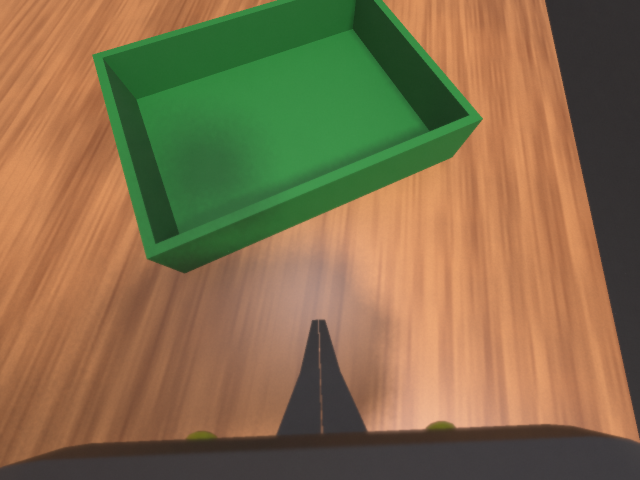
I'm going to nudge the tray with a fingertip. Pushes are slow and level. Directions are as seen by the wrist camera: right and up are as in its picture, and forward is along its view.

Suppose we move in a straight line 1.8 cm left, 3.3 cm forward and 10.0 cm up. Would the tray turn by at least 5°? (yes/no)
no
